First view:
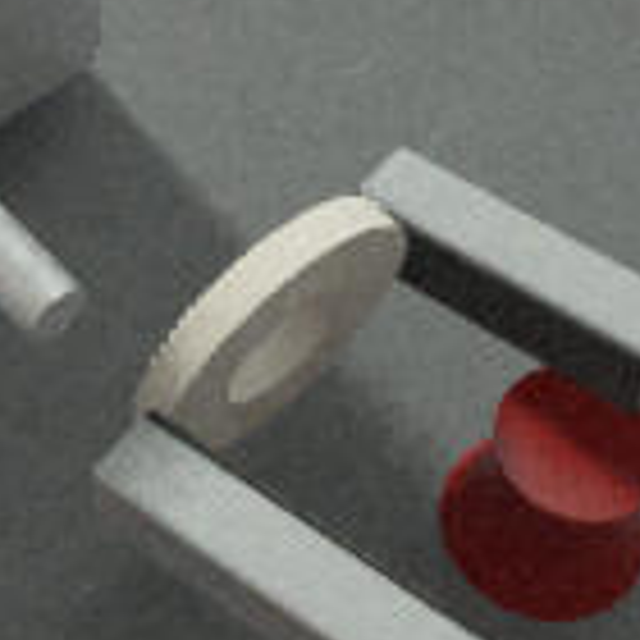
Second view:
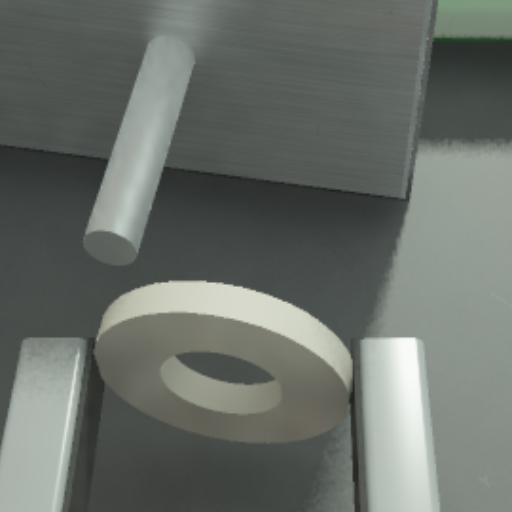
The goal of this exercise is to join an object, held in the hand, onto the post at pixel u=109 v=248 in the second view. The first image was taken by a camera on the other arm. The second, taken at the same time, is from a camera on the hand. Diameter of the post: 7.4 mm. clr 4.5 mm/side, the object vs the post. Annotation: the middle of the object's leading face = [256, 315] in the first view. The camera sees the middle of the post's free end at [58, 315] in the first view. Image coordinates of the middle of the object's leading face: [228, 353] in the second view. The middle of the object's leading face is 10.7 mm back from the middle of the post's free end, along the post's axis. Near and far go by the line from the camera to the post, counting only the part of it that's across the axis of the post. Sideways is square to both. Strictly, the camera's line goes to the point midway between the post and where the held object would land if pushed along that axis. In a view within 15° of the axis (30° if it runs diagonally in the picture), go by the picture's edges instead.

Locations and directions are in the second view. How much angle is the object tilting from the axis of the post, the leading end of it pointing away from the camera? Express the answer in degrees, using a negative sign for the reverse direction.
-2.6
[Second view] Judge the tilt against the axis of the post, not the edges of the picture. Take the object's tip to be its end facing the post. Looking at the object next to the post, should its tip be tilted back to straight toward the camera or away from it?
Its tip should be tilted back away from the camera.
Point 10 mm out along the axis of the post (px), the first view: [122, 382]
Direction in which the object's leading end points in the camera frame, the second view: [0.15, -0.88, 0.45]
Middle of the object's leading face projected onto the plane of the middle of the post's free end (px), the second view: [243, 290]
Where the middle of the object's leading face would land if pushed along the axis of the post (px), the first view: [189, 249]
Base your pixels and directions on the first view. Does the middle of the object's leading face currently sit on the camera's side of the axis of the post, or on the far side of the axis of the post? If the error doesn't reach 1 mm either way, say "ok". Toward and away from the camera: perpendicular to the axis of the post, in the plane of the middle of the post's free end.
Far side
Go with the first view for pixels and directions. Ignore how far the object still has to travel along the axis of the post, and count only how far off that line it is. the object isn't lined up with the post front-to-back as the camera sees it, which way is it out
back, away from the camera
